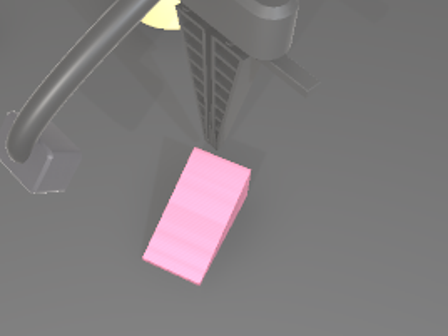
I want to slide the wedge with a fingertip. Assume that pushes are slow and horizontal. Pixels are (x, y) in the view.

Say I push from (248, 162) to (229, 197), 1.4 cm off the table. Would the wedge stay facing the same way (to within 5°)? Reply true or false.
false
